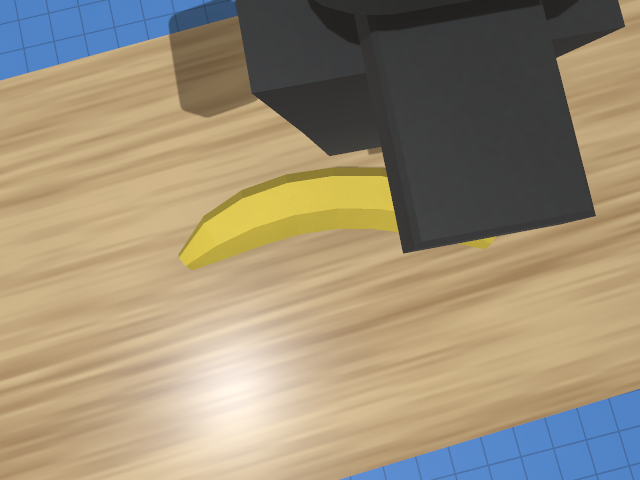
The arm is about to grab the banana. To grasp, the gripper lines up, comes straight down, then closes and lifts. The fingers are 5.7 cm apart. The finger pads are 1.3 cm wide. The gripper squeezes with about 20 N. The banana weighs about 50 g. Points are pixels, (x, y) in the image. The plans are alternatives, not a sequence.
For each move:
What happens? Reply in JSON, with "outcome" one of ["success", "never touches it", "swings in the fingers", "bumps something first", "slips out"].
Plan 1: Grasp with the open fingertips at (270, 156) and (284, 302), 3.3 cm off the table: {"outcome": "never touches it"}
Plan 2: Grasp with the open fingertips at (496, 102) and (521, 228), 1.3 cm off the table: {"outcome": "never touches it"}
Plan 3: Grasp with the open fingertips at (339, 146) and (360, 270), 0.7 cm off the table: {"outcome": "success"}
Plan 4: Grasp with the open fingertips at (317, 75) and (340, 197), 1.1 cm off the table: {"outcome": "bumps something first"}
